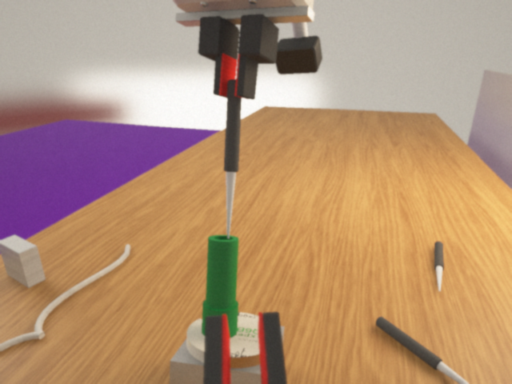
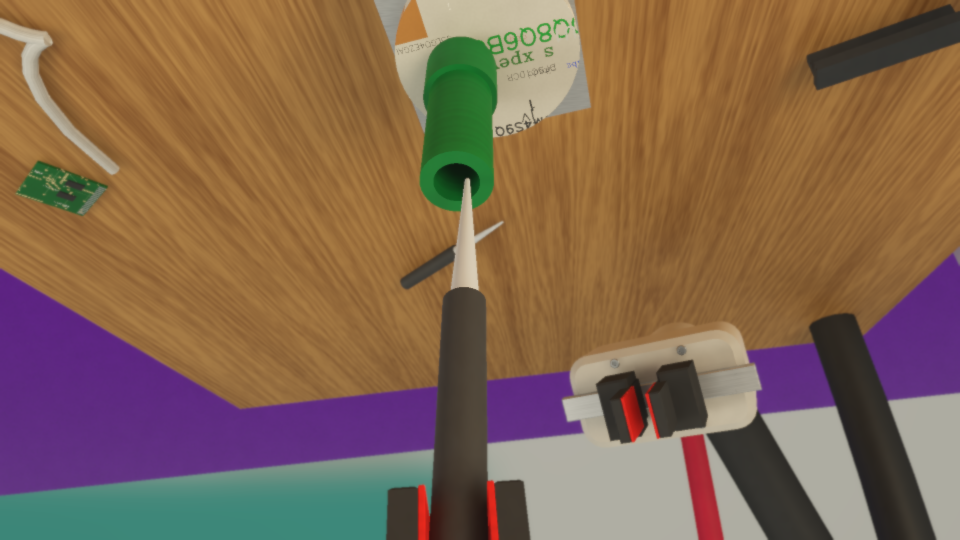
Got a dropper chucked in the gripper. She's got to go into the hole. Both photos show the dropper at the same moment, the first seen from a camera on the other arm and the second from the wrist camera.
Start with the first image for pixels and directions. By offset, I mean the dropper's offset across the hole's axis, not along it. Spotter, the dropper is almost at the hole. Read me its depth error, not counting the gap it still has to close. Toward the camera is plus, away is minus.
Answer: +0.6 mm
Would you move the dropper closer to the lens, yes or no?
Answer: No
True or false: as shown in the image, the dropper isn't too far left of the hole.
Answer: True
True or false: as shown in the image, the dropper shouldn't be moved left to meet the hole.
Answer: False
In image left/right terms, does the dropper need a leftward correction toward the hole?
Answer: Yes
